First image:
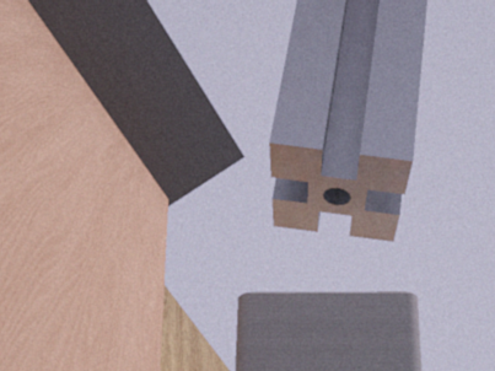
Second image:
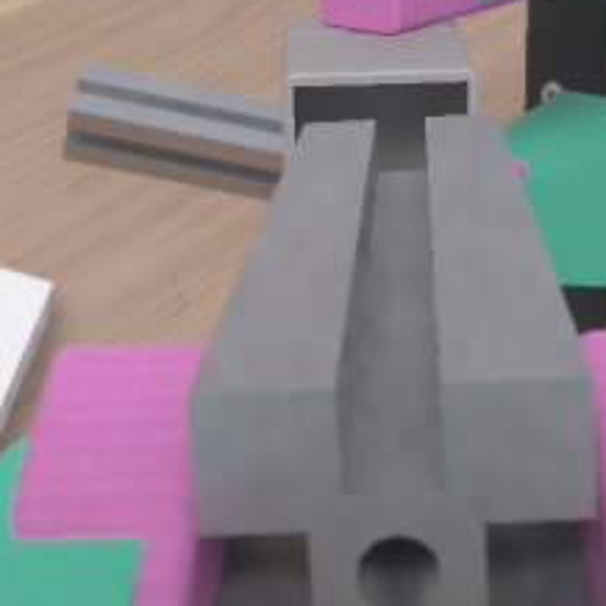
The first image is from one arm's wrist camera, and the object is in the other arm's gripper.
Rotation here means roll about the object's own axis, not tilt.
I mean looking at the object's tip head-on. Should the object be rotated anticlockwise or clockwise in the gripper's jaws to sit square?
Anticlockwise

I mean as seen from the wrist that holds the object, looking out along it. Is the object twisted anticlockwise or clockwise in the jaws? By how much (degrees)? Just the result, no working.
Anticlockwise, 1.6°
